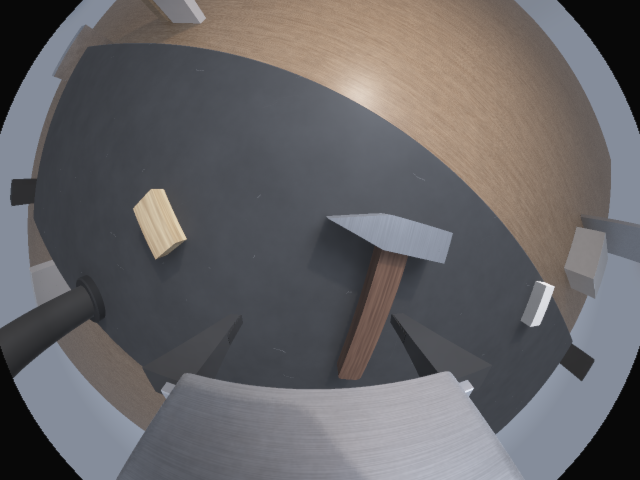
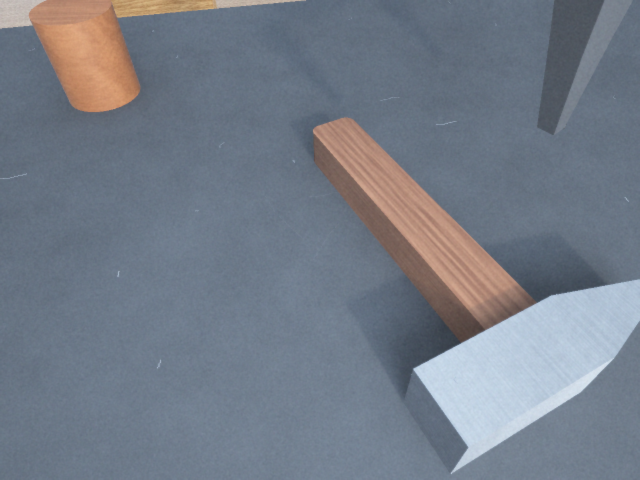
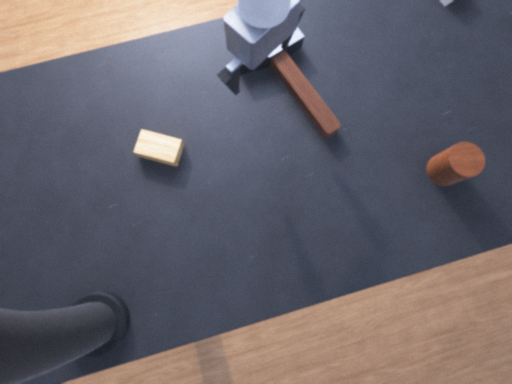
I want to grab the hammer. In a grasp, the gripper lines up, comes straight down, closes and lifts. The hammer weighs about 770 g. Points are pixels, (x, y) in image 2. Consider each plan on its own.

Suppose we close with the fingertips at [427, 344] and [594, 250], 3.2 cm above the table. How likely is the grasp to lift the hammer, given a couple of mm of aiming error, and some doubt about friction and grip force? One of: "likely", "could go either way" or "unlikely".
unlikely

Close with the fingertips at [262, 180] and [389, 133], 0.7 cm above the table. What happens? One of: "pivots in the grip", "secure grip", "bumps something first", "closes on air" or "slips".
pivots in the grip
